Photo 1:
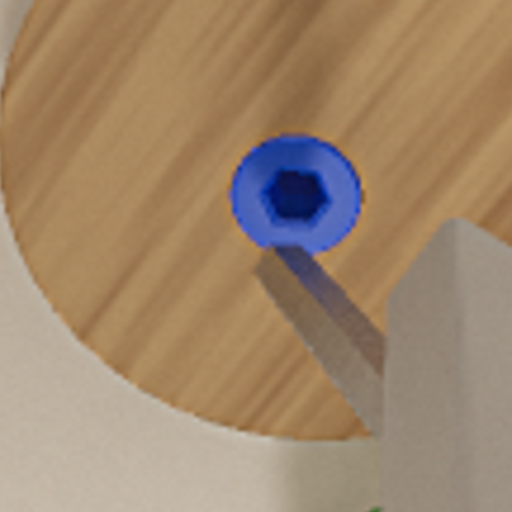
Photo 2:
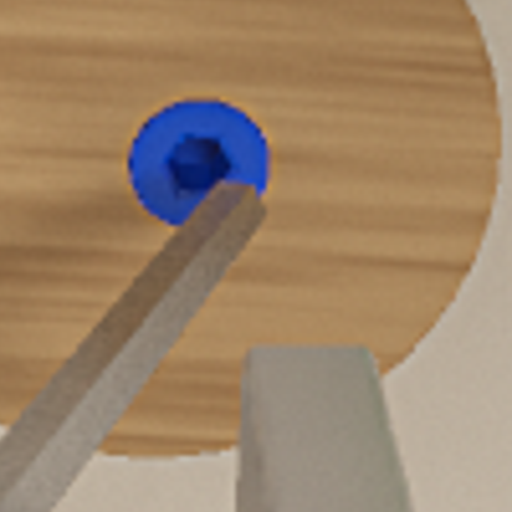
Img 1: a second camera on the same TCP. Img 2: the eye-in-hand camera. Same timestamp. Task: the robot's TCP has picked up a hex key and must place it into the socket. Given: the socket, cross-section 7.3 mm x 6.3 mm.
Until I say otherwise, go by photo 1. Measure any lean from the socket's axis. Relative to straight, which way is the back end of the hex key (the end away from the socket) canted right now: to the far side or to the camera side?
Camera side

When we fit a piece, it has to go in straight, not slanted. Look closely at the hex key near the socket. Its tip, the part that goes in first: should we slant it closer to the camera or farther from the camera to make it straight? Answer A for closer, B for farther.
A

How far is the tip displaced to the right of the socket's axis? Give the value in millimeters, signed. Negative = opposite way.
-0.2

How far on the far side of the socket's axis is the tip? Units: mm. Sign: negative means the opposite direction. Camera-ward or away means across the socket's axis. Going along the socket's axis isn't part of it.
3.1

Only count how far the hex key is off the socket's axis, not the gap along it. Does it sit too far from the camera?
Yes.
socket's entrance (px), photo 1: (295,198)
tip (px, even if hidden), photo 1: (283,269)
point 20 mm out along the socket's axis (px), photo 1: (285,271)
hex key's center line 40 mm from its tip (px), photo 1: (366,370)
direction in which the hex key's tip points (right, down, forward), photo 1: [-0.26, -0.36, 0.90]
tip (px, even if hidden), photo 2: (235,208)
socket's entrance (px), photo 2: (200,168)
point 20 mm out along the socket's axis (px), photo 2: (211,247)
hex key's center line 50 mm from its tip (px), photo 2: (94,388)
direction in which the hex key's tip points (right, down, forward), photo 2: [0.30, -0.43, 0.85]
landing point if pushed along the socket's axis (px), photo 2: (227,159)
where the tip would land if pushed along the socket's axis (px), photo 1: (290,222)
